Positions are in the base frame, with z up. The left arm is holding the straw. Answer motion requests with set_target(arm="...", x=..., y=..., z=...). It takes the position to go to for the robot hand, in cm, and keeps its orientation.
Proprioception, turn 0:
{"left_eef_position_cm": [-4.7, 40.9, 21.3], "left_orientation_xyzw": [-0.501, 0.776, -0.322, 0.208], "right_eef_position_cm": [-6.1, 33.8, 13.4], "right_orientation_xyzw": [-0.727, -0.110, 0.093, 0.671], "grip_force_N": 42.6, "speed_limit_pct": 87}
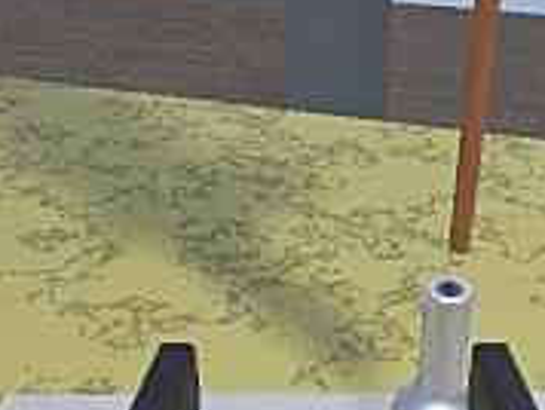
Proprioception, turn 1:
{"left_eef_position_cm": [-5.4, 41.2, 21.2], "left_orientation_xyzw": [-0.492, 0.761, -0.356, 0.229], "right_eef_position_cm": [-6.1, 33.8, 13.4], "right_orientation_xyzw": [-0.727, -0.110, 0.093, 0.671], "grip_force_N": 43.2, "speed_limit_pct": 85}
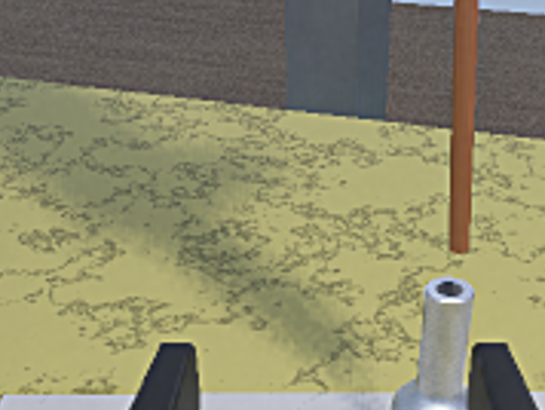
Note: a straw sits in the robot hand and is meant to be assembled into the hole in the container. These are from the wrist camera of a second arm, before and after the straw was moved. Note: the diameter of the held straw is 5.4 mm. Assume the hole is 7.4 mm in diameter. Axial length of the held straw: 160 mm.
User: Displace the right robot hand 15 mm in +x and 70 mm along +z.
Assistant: set_target(arm="right", x=-4.6, y=33.8, z=20.4)
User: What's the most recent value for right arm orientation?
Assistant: [-0.727, -0.110, 0.093, 0.671]
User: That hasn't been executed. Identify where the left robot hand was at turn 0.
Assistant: [-4.7, 40.9, 21.3]
